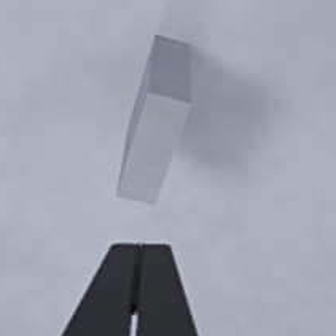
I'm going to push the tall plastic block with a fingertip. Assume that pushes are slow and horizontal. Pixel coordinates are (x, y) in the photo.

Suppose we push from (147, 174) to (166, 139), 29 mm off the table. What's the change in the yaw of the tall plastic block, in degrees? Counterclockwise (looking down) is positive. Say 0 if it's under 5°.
17
